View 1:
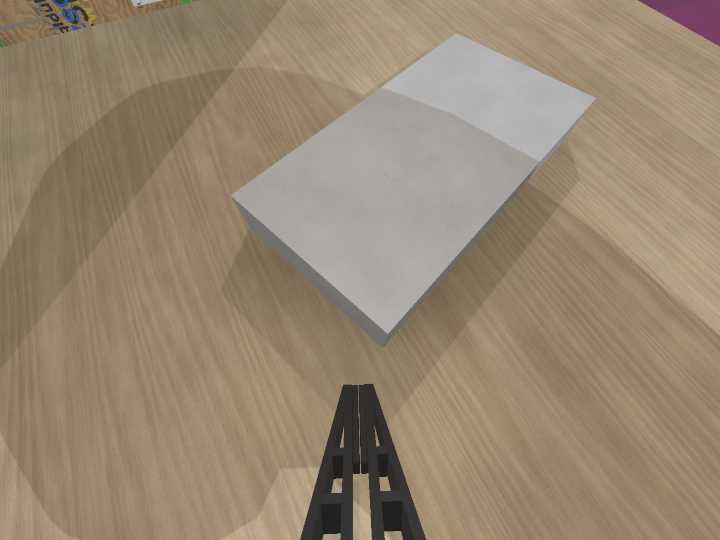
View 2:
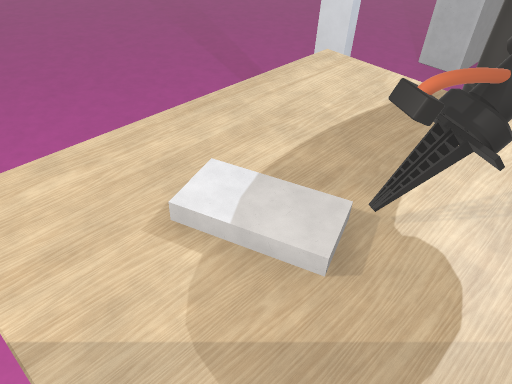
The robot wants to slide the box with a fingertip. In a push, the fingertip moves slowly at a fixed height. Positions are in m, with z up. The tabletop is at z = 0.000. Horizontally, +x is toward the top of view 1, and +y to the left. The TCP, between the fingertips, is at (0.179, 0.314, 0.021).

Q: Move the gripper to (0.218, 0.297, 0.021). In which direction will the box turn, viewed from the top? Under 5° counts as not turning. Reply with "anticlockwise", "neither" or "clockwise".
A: neither

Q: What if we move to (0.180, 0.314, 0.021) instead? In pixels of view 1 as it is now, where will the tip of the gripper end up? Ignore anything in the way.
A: (358, 387)

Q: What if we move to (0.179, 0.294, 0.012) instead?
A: (411, 391)

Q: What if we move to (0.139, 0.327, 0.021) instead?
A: (311, 537)

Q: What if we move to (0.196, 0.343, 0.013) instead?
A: (284, 347)
